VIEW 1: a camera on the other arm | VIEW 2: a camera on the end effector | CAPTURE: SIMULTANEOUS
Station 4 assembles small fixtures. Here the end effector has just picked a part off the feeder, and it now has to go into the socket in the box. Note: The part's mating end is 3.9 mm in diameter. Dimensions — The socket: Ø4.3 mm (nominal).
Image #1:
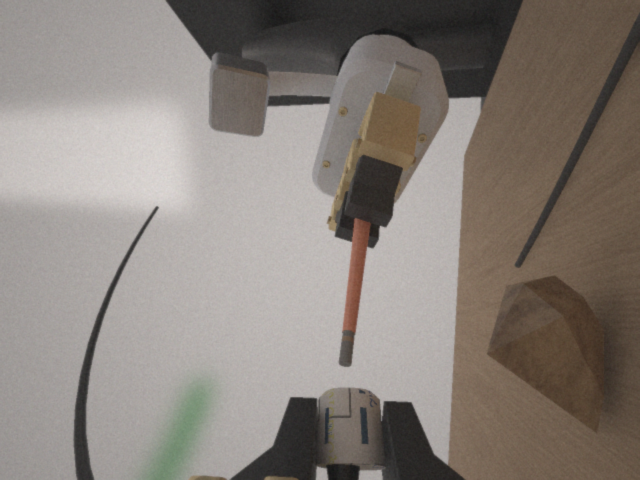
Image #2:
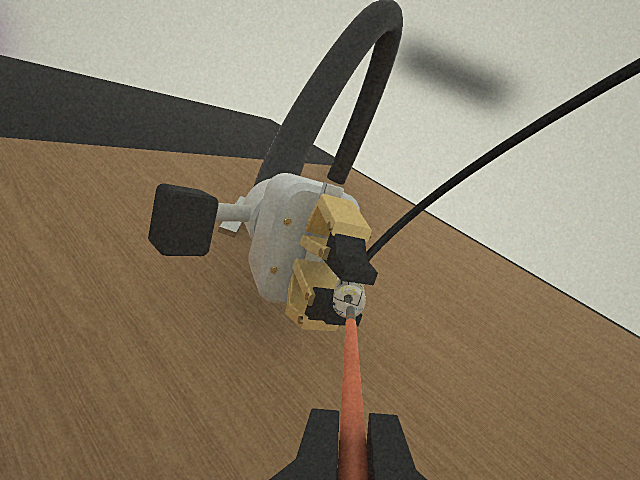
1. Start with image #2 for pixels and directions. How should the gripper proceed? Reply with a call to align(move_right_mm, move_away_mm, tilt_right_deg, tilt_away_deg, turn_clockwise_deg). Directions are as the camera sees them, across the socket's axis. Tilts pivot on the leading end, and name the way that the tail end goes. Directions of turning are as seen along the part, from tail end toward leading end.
align(-1.0, -1.4, 0, -9, 0)
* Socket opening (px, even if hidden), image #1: [342, 392]
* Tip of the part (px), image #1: [344, 364]
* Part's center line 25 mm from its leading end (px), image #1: [353, 294]
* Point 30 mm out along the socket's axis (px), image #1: [340, 297]
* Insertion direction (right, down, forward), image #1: [-0.03, 0.74, -0.67]
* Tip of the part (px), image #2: [350, 309]
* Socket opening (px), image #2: [348, 299]
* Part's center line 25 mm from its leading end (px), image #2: [351, 347]
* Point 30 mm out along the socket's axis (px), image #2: [348, 330]
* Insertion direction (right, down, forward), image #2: [0.08, -0.20, 0.98]
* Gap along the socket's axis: 8 mm
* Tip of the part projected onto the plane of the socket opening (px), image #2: [350, 301]
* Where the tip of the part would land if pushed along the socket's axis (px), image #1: [345, 394]
